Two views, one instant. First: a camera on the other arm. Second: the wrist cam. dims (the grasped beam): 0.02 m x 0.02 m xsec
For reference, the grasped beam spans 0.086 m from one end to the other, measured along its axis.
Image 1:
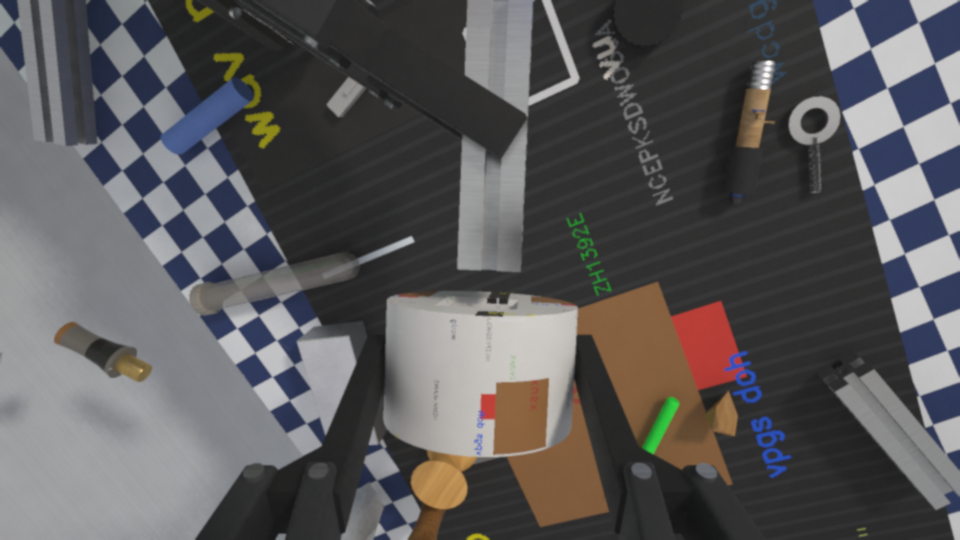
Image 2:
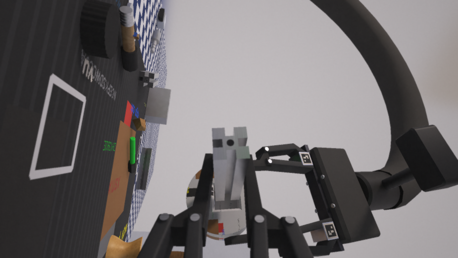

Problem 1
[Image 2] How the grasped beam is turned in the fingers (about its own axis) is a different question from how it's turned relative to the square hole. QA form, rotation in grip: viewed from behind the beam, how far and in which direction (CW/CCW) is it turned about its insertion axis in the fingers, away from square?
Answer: 5° CCW

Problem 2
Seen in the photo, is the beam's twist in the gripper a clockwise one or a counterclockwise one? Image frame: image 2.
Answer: It's a counterclockwise twist.

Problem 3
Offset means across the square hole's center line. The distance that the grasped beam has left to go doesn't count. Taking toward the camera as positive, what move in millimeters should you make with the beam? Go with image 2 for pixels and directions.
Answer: 3.3 mm

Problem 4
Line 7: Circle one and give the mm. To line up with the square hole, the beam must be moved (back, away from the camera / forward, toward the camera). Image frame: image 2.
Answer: Forward, toward the camera, 3.3 mm
